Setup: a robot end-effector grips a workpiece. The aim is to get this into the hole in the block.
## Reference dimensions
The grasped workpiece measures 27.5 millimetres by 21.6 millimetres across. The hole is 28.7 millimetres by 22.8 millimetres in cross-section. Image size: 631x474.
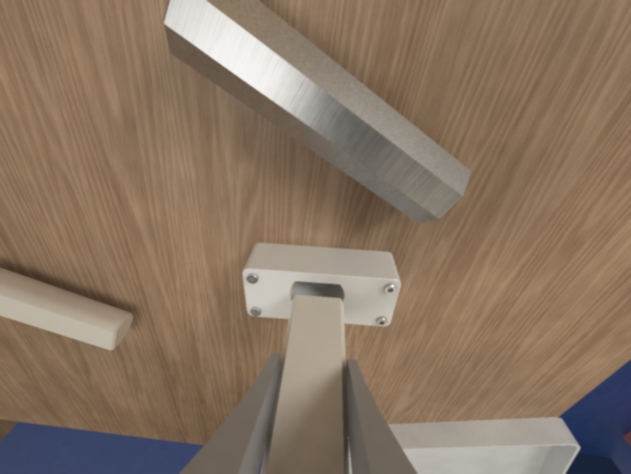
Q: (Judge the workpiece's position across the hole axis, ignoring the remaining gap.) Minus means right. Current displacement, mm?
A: -1 mm
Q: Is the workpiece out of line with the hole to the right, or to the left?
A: right
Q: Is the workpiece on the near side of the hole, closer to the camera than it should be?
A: No
